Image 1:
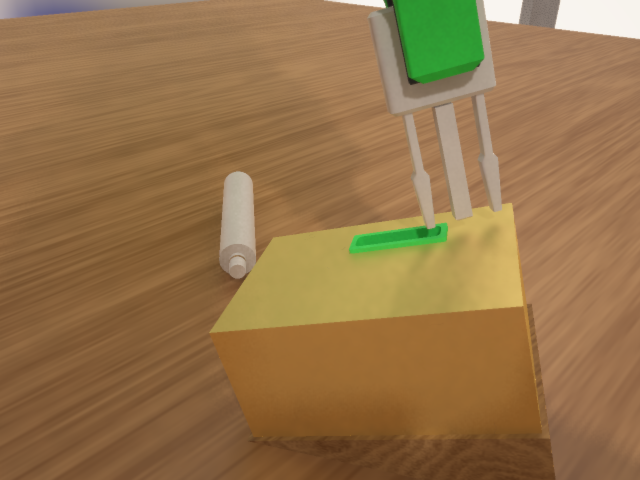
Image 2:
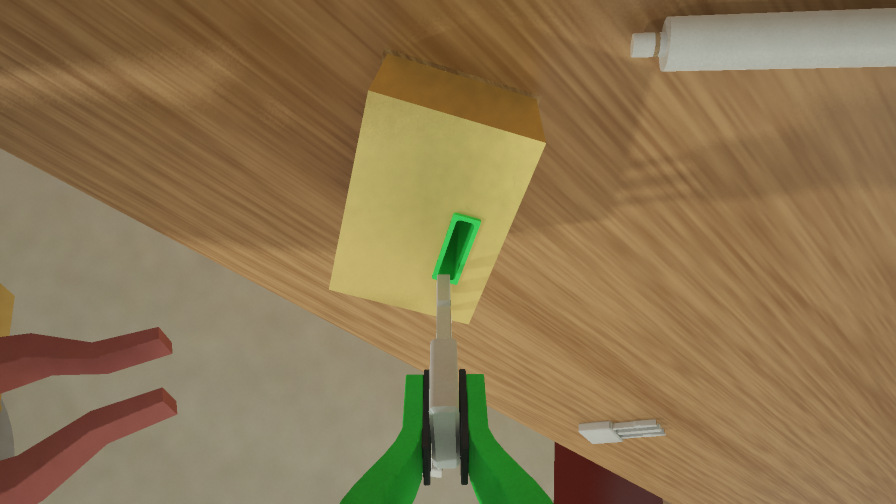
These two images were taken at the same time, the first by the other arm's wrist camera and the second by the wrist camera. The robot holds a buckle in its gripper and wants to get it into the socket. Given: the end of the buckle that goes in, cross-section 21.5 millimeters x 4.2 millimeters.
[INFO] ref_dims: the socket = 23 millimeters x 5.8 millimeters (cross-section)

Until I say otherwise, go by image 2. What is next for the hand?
Tilt the buckle's rear end 3.9° left, pivoting on its tip. Twist it 17.4° clockwise, as seen from its rear end. Move the buckle 2.3 mm right and 17.3 mm toward the camera. Then slide it straight in.
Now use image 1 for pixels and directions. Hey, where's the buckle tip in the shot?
[462, 217]
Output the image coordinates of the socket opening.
[397, 236]
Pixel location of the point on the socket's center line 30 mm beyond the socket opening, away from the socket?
[371, 129]
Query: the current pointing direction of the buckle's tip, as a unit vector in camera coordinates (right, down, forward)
[0.26, 0.90, 0.34]
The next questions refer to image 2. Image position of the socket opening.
[455, 251]
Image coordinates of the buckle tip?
[444, 297]
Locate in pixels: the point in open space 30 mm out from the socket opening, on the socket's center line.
[450, 317]
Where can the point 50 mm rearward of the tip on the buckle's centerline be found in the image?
[445, 428]
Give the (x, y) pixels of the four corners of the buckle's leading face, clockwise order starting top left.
[436, 274], [450, 274], [451, 318], [439, 319]
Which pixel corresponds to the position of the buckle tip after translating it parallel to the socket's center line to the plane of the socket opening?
[444, 293]
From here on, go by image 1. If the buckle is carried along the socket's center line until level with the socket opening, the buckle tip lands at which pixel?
[464, 224]
